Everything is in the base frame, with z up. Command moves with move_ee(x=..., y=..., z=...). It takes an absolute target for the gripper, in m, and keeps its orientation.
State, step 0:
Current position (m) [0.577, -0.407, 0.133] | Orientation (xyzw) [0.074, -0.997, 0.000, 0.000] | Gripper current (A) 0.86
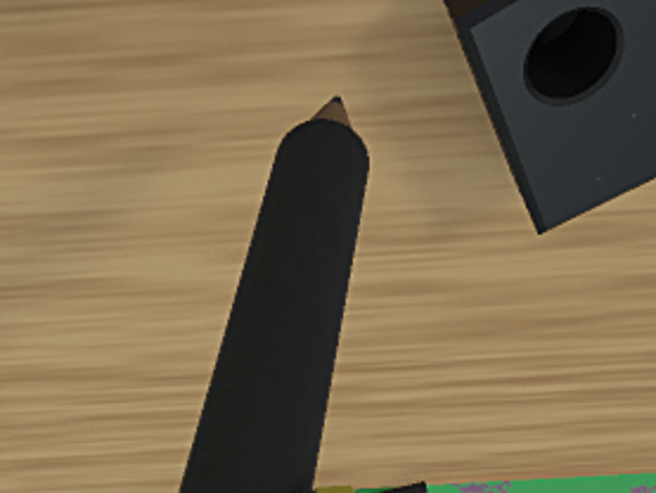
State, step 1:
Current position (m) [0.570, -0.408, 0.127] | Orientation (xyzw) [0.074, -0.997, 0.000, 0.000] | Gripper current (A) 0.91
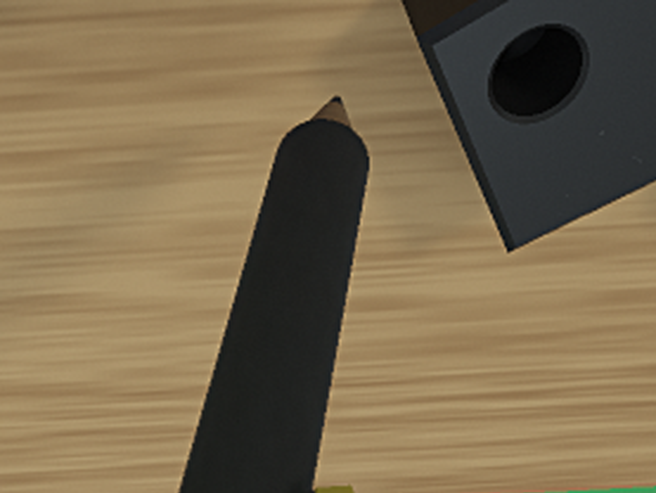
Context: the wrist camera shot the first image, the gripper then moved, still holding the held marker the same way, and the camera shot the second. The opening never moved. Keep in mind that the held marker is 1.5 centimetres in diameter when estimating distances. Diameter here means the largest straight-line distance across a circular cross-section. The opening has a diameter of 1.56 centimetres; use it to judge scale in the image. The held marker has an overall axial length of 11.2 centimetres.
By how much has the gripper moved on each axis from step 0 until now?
[-0.007, -0.001, -0.006]
